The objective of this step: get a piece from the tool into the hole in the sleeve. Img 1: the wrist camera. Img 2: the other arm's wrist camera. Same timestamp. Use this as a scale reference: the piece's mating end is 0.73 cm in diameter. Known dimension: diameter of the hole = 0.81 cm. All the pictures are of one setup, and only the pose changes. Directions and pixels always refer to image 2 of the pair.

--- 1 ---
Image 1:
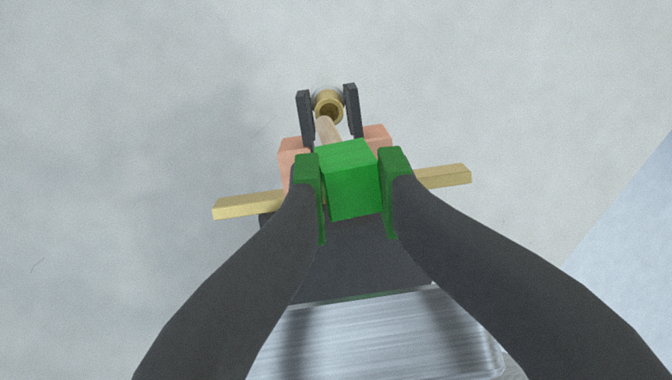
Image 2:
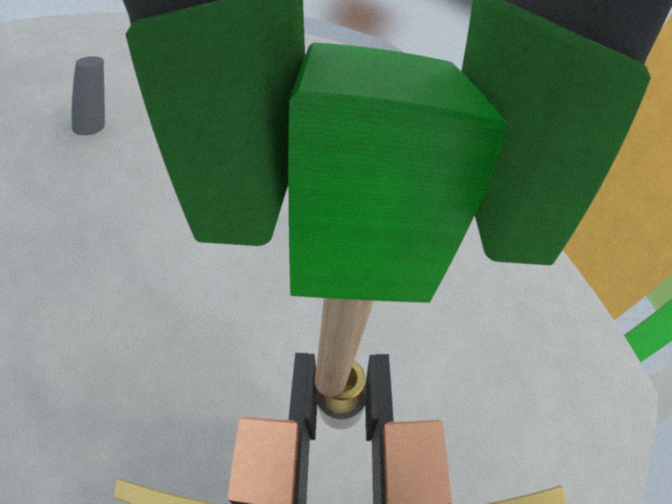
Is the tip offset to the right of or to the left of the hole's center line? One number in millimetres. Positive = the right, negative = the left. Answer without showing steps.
-3
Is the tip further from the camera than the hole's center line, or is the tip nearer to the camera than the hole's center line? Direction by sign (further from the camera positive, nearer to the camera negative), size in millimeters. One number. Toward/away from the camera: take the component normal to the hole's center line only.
-3

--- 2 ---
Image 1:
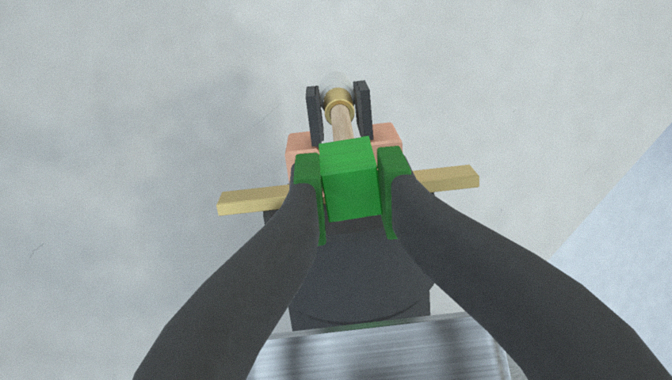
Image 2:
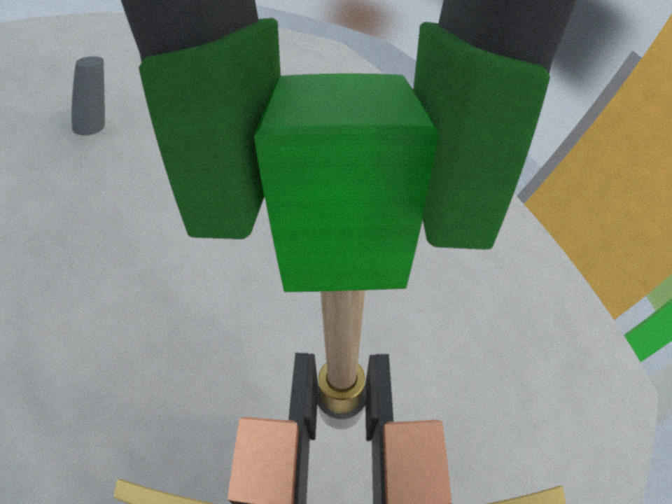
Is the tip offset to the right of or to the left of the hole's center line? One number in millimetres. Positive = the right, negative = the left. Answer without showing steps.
0
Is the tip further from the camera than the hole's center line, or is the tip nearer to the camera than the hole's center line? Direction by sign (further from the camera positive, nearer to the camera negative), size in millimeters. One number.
0
